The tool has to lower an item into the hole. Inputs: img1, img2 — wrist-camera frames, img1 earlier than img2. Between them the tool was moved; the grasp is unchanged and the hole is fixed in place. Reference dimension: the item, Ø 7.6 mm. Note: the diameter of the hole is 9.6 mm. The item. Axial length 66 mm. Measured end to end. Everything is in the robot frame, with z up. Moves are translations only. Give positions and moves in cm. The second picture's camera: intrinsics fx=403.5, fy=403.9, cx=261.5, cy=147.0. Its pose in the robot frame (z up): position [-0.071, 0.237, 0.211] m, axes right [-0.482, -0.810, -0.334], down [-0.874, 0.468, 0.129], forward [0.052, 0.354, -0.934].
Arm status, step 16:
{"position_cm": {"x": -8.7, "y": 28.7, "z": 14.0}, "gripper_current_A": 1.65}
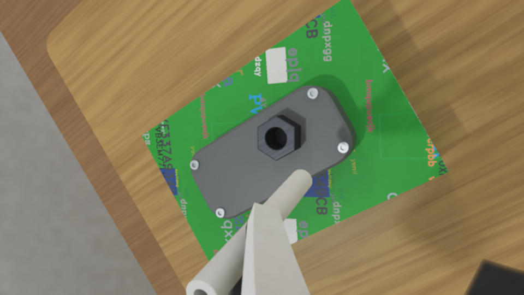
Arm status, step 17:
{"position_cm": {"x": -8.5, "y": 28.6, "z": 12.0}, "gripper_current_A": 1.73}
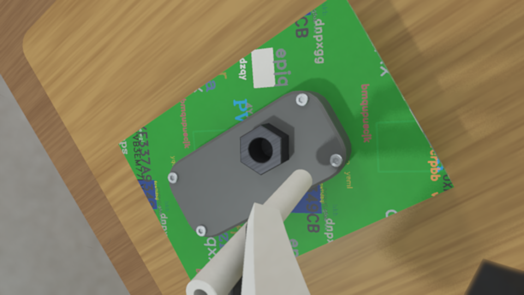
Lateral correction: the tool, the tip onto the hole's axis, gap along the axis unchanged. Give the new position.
{"x": -6.9, "y": 29.8, "z": 12.0}
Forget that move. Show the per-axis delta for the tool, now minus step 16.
{"x": 0.2, "y": -0.1, "z": -2.0}
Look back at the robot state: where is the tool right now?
{"x": -8.5, "y": 28.6, "z": 12.0}
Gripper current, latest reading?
1.73 A
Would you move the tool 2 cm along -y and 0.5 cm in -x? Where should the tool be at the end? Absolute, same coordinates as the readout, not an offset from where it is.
{"x": -9.0, "y": 26.6, "z": 12.0}
